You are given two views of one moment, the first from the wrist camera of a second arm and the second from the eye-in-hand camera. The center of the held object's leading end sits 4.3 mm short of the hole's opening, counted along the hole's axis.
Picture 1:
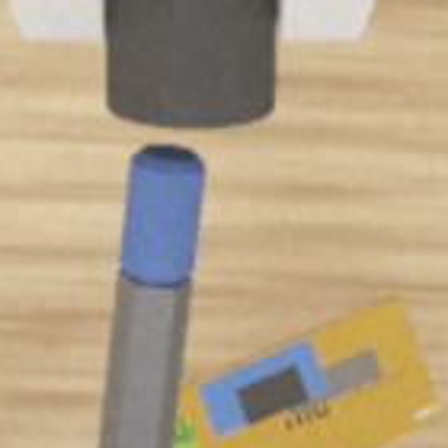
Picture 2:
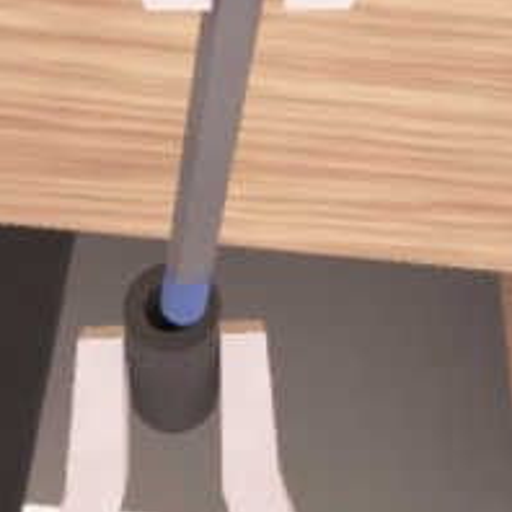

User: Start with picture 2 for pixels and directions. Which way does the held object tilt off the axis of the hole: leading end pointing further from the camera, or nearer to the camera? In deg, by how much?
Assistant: Further, 1°
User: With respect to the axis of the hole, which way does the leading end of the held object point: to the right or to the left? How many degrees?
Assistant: Left, 6°
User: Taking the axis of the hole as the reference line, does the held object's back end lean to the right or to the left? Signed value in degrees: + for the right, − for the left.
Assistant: 6
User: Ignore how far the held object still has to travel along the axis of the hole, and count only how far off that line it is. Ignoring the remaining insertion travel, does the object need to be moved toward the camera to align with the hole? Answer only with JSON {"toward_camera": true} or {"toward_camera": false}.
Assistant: {"toward_camera": false}
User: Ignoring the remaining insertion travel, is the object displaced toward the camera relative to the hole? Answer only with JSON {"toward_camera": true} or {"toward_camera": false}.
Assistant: {"toward_camera": true}
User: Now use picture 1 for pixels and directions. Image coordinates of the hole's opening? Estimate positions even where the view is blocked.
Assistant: (191, 104)
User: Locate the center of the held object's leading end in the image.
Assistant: (169, 152)
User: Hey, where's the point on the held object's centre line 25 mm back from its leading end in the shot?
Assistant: (142, 386)
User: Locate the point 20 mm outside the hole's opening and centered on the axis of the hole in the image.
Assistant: (188, 289)
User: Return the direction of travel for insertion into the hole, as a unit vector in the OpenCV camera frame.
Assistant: [0.02, -0.99, -0.15]
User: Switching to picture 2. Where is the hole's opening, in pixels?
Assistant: (171, 305)
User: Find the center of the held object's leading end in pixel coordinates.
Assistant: (183, 305)
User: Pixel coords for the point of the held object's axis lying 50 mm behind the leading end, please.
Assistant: (213, 120)
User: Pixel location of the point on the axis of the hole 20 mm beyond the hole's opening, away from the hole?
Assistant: (169, 239)
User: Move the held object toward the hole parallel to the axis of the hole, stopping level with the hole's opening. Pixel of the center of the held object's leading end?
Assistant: (183, 319)
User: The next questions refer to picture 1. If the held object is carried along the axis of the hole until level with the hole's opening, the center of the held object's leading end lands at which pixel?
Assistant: (170, 111)
